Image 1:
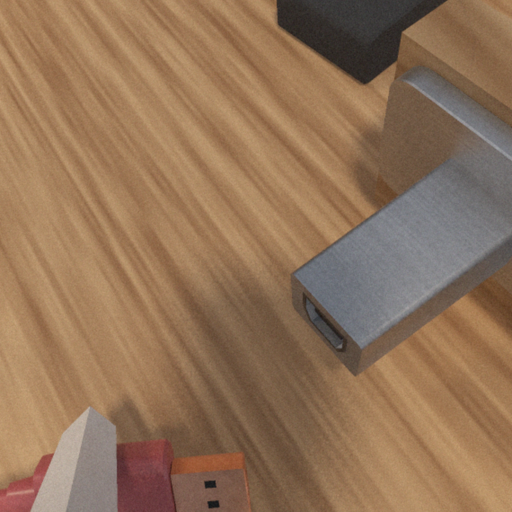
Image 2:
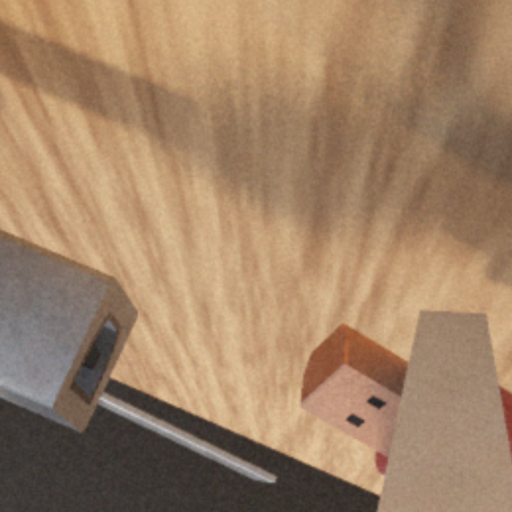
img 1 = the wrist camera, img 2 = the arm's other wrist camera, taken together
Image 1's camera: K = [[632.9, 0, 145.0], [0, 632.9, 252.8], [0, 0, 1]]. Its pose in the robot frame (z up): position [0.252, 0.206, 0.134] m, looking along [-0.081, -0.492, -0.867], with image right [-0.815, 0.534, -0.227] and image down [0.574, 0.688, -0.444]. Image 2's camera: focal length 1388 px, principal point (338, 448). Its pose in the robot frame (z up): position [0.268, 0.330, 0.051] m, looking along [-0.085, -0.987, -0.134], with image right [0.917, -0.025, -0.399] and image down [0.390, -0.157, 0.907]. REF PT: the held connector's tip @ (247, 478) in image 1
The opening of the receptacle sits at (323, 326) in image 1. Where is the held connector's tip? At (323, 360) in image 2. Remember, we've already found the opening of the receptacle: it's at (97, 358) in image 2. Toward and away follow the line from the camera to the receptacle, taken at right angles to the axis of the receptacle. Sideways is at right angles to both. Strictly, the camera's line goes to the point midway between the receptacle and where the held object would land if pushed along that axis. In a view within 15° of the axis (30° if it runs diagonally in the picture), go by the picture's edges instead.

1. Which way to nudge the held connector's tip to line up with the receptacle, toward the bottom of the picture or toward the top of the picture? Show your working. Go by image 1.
Tip at (247, 478), receptacle at (323, 326)
Gap along the axis ≈ 24.6 mm
Pushed straight in, it lands at (366, 389)
Its miss has a component of 75.9 px toward the bottom of the picture
Scale that way ≈ 6.37 px/mm
Offset = 75.9 / 6.37 = 11.9 mm
=> up

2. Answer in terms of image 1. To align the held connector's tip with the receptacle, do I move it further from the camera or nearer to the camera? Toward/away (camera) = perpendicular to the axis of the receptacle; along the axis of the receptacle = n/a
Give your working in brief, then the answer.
Image 1: tip at (247, 478), receptacle at (323, 326)
Image 2: tip at (323, 360), receptacle at (97, 358)
Let g be the gap along the axis, d the offset away from image 1's camera, and s the offset downward in image 1
s ≈ 11.9 mm
In image 1 it looks 25.0 mm out along the axis: 0.97 g + 0.23 d - 0.01 s = 25.0
In image 2 it looks -8.9 mm across the axis (down is positive): -0.95 d - 0.33 s = -8.9
Solving: g = 24.7 mm, d = 5.2 mm
=> nearer

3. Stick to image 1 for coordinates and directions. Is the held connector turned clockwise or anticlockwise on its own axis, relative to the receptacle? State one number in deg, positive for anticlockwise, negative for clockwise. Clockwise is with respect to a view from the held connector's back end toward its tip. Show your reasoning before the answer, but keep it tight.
Across its tip, its midline runs from (243, 456) to (250, 500)
Matched to the receptacle, that would run from (243, 453) to (250, 504)
So it's rolled about 39° clockwise
=> -39

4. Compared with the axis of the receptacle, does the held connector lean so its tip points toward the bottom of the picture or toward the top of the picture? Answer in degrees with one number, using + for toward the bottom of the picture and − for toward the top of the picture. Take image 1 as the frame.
30

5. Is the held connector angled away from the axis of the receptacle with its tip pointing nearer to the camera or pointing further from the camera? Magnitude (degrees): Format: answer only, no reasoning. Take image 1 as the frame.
5° nearer

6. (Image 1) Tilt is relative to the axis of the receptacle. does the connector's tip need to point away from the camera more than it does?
yes

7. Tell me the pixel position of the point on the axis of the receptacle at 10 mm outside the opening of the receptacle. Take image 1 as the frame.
(275, 361)

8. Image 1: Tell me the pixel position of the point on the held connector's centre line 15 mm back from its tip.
(156, 486)

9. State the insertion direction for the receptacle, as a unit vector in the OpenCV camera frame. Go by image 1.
[0.81, -0.57, 0.08]

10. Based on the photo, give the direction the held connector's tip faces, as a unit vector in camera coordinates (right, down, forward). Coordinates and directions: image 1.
[0.98, -0.14, -0.15]

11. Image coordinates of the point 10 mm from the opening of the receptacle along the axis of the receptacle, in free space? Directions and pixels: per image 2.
(179, 392)

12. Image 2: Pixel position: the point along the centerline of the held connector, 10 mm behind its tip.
(399, 405)

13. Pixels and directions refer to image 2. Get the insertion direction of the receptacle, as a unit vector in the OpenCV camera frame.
[-0.92, -0.39, 0.09]

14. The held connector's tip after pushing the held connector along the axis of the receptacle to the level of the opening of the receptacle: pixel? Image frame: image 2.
(108, 270)

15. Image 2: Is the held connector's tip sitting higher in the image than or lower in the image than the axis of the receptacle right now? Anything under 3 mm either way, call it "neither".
higher

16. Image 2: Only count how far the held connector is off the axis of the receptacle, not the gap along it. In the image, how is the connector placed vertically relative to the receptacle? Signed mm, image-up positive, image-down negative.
+9.2 mm

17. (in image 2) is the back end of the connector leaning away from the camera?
yes

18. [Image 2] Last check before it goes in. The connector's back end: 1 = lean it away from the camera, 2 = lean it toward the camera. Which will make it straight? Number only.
2
